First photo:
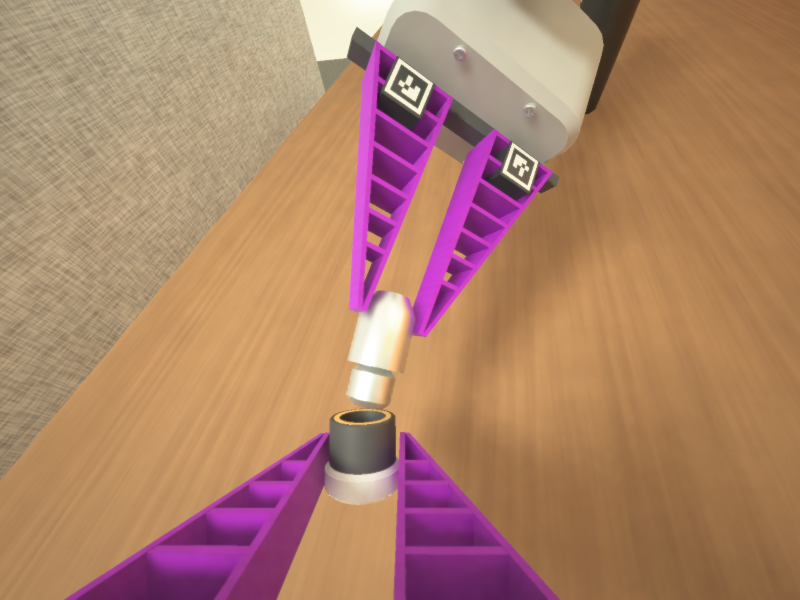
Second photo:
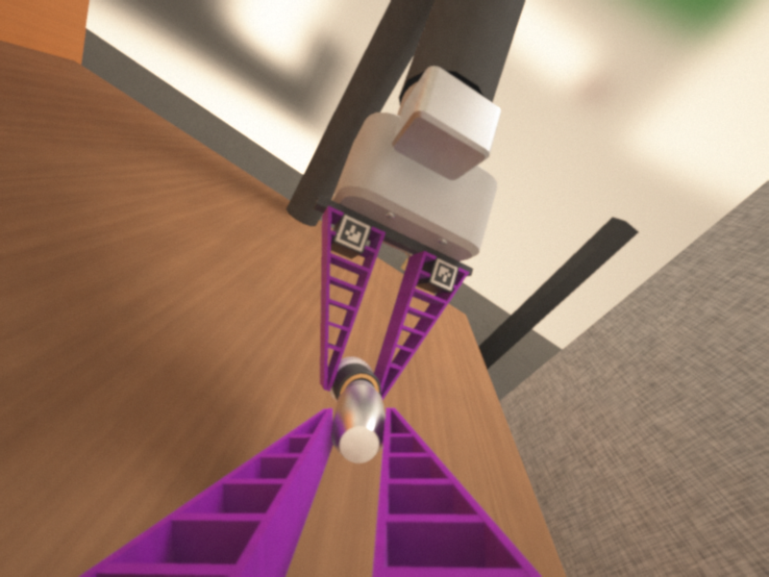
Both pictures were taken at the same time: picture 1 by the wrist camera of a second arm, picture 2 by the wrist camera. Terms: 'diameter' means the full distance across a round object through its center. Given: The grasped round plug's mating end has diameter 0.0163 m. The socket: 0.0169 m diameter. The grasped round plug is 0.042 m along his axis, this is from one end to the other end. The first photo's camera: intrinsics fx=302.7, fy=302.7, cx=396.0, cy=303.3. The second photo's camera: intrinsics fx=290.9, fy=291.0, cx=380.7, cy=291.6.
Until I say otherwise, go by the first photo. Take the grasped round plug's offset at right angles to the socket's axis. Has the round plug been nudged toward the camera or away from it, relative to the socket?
Toward it
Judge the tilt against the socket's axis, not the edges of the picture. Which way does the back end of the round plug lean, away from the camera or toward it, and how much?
Away from the camera, 6.0 degrees.
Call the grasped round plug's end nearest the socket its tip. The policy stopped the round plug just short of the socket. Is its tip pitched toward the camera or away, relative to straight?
Its tip is pitched toward the camera.
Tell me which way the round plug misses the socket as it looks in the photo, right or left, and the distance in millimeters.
Right, 1 millimeter
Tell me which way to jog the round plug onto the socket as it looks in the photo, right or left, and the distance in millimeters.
Left, 1 millimeter
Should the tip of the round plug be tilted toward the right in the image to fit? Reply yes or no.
yes
